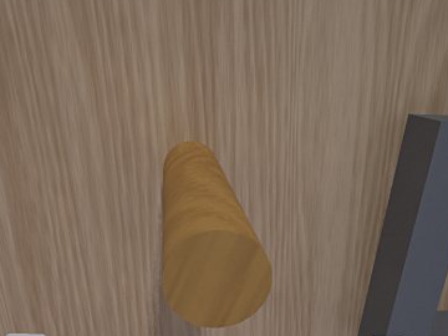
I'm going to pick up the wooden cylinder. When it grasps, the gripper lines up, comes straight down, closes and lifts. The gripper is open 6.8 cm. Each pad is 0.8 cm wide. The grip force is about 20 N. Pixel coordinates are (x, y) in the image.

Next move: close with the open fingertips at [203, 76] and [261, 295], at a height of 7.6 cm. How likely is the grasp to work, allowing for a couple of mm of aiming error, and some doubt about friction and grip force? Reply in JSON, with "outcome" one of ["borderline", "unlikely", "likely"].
{"outcome": "borderline"}
